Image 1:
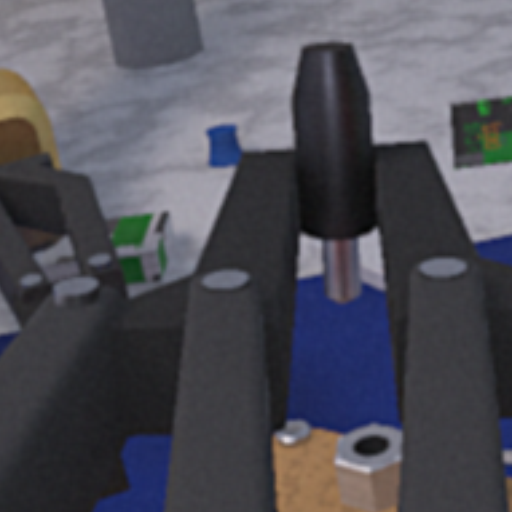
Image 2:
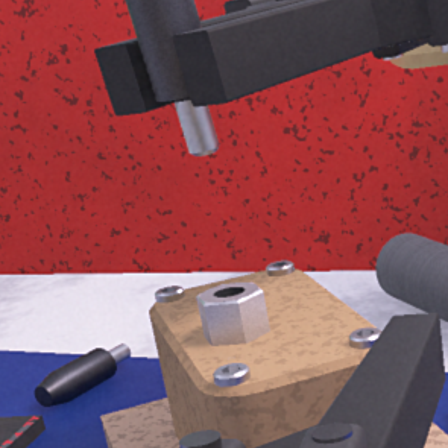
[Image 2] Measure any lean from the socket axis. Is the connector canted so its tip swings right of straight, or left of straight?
Right

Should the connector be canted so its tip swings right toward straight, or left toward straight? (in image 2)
Left

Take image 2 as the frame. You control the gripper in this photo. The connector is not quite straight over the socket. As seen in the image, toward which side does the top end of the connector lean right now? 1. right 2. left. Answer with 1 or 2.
2
